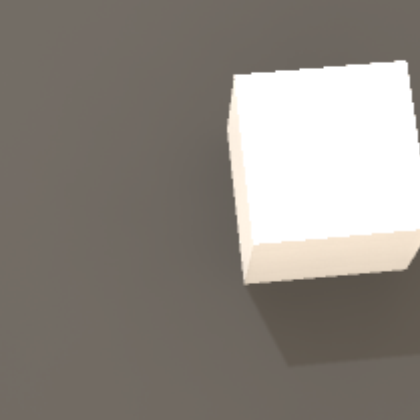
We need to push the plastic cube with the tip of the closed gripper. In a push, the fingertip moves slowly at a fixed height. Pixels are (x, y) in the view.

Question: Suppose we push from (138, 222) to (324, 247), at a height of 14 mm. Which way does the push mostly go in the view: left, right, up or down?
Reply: right

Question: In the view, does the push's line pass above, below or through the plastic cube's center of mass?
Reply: Below it

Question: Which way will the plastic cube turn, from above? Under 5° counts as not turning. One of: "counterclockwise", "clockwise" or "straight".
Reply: counterclockwise
